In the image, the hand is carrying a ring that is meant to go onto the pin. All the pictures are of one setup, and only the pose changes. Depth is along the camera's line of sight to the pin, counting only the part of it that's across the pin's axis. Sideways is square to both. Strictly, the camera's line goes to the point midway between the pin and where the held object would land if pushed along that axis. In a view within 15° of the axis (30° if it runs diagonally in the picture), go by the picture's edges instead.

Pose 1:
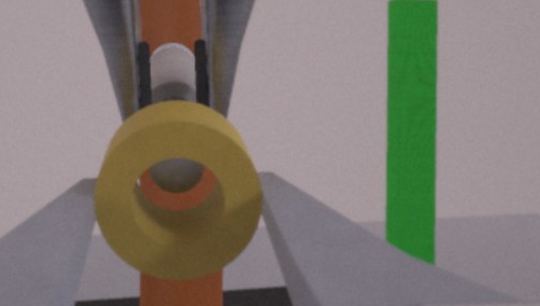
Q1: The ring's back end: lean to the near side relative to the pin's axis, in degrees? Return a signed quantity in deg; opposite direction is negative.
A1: 0
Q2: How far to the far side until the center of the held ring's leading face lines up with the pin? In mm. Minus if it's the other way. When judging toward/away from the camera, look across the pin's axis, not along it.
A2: 0.0
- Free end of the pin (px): (176, 167)

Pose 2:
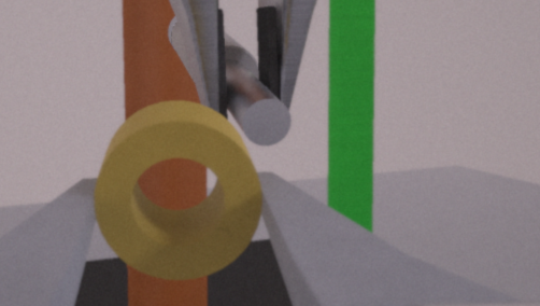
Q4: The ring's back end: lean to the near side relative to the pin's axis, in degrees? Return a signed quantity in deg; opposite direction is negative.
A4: 6
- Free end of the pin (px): (267, 122)
